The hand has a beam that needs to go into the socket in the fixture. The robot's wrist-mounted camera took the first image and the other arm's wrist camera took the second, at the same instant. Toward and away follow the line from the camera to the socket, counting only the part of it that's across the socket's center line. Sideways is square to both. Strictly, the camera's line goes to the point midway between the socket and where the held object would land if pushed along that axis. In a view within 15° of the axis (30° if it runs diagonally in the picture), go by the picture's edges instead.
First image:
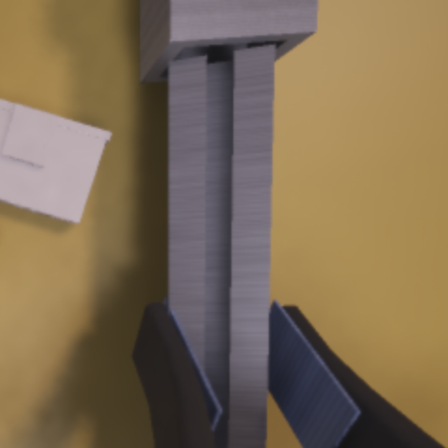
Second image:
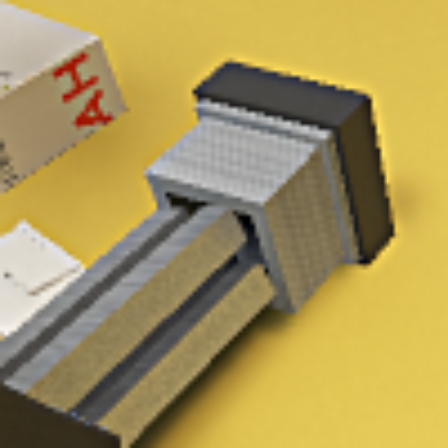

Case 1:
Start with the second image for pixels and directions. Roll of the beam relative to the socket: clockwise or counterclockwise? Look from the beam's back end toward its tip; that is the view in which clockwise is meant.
Counterclockwise
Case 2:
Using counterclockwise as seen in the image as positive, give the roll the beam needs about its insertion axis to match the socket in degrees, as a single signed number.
-16.5
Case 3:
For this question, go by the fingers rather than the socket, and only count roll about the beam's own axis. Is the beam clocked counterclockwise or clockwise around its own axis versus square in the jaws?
Counterclockwise
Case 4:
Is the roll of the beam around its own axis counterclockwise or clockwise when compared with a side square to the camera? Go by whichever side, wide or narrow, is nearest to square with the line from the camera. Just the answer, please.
Clockwise
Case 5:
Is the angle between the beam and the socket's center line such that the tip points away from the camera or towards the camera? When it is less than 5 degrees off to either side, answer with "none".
none
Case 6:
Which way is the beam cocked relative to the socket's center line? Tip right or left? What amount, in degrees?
1.9 degrees right
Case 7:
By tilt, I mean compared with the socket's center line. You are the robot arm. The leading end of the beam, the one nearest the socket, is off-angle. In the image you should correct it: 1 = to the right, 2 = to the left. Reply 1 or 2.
2
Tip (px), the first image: (218, 69)
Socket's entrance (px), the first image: (217, 60)
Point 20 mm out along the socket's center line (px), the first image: (215, 154)
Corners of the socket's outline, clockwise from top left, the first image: (183, 46), (288, 40), (246, 72), (158, 77)
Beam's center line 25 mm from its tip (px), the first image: (216, 184)
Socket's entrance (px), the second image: (222, 245)
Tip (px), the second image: (217, 251)
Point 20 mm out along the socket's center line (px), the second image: (164, 305)
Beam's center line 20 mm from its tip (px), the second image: (157, 307)
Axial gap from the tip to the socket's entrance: 2 mm
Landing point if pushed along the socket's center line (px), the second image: (222, 245)
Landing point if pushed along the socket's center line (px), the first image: (218, 60)
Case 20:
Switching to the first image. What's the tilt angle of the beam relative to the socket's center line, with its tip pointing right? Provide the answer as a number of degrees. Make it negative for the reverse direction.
-0.8
